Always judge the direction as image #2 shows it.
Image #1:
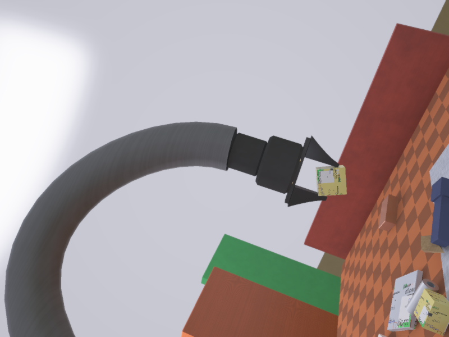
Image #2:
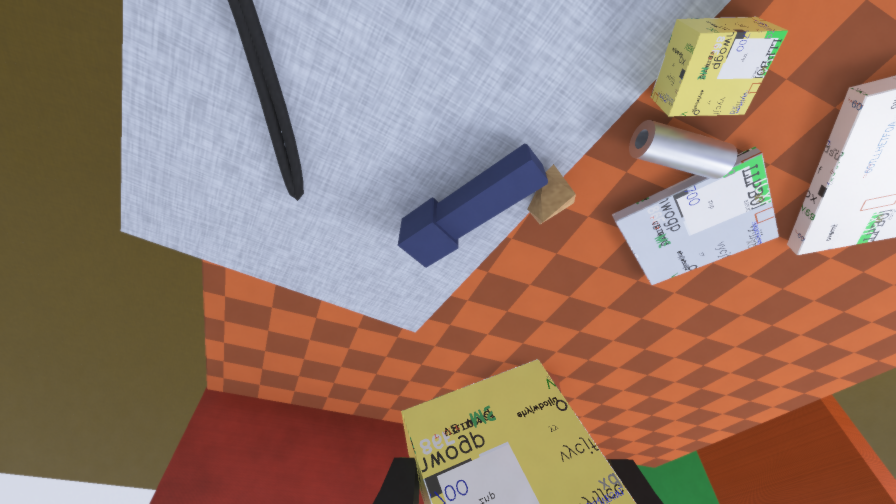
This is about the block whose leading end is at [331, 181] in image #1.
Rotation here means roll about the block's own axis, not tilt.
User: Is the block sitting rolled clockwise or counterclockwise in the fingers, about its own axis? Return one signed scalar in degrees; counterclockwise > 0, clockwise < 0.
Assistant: +23
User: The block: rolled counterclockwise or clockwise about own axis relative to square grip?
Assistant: counterclockwise
